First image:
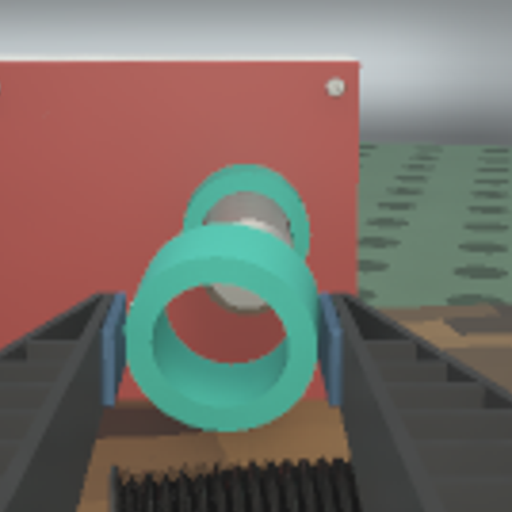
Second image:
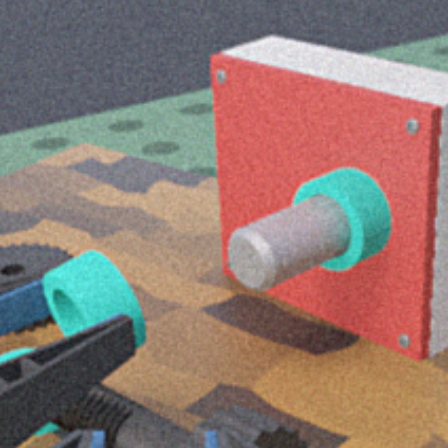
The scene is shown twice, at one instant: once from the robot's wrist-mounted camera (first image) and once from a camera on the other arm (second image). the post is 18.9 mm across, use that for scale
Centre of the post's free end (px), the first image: [248, 270]
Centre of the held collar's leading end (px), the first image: [229, 306]
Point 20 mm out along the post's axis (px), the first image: [250, 297]
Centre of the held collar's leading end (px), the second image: [116, 298]
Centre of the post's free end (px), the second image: [246, 262]
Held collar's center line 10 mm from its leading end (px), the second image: [83, 316]
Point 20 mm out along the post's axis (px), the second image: [191, 287]
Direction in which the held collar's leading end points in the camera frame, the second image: [0.81, -0.48, 0.35]
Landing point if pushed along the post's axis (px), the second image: [236, 244]
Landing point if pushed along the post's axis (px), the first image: [229, 247]
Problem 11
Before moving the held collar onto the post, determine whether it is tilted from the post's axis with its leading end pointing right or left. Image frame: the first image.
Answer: Right
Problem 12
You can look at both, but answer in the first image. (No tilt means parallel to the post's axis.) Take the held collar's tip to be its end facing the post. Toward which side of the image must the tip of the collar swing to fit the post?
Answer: Left
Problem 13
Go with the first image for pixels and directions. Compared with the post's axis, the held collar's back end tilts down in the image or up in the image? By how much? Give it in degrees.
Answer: 11° down
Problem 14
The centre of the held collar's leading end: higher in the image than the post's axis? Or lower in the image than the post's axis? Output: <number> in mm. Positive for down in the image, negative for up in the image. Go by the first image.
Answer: -4.5
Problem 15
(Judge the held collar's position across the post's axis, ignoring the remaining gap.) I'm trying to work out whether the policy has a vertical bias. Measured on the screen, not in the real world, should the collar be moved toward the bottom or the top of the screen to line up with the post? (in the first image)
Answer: Bottom
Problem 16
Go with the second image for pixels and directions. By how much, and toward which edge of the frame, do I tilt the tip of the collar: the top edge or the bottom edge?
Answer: 6° toward the bottom edge
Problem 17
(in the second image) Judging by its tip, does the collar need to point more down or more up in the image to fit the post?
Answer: down
